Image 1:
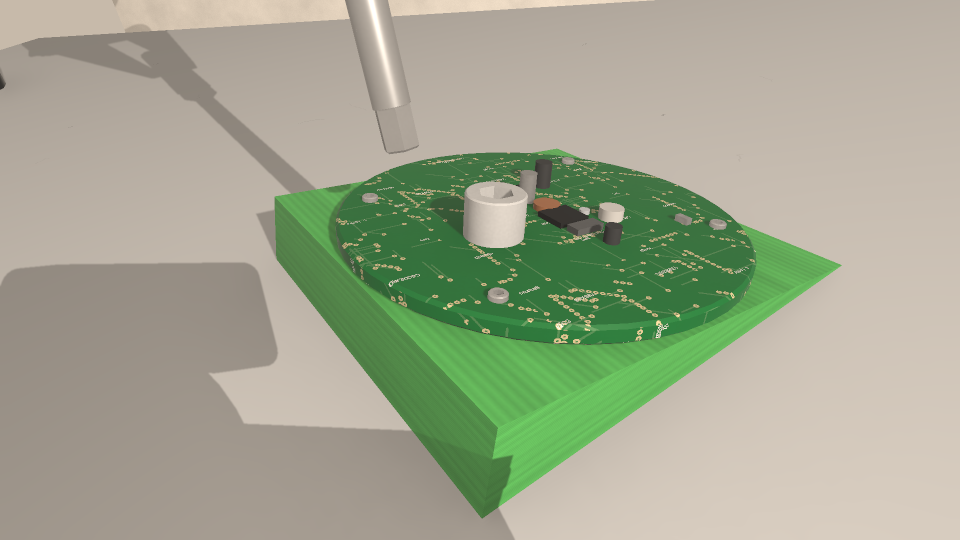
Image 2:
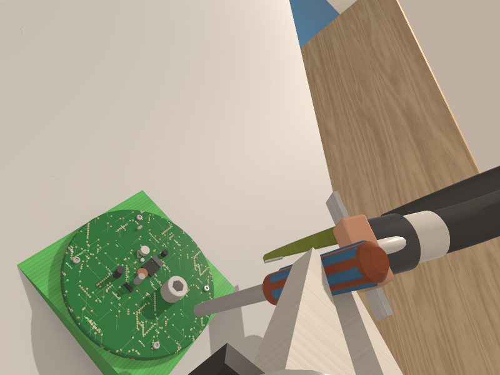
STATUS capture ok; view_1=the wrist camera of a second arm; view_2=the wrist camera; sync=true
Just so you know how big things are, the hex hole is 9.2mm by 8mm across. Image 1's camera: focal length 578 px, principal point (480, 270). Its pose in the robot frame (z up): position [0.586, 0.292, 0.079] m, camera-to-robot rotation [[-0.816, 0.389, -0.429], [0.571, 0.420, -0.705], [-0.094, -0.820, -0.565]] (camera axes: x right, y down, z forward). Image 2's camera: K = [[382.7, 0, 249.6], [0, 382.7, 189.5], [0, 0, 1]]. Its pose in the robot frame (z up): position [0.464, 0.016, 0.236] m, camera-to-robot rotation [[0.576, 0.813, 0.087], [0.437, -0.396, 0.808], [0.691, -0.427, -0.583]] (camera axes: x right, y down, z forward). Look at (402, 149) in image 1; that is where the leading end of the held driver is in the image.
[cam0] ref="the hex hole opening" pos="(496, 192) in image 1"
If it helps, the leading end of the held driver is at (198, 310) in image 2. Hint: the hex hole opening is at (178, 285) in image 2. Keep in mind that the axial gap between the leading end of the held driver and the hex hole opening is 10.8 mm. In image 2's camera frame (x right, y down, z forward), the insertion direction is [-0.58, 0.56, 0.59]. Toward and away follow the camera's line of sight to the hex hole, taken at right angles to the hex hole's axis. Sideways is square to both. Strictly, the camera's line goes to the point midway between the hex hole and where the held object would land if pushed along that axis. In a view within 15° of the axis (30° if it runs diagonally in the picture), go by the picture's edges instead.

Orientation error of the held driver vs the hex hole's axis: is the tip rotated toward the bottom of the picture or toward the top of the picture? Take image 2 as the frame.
Up

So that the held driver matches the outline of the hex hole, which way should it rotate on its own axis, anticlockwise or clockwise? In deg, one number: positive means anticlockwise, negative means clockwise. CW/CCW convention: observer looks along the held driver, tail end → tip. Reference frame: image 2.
-12

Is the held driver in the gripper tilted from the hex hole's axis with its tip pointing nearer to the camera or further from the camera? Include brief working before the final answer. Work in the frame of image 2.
Tip at (198, 310)
50 mm back along its center line: (238, 299)
If it were straight, that would be at (240, 278)
The difference has a component of 12.4 px nearer to the camera
At about 1.28 px/mm, that's 12.4 / 1.28 = 9.7 mm
Its tail end leans asin(9.7 / 50) = 11° that way, so its tip points further from the camera
Final answer: Further
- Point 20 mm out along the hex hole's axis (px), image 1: (502, 110)
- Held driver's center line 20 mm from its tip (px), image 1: (380, 59)
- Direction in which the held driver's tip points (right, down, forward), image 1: [0.18, 0.90, 0.39]
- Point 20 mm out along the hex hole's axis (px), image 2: (191, 273)
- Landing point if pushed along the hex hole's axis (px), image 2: (190, 316)
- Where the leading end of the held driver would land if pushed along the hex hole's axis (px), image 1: (402, 193)
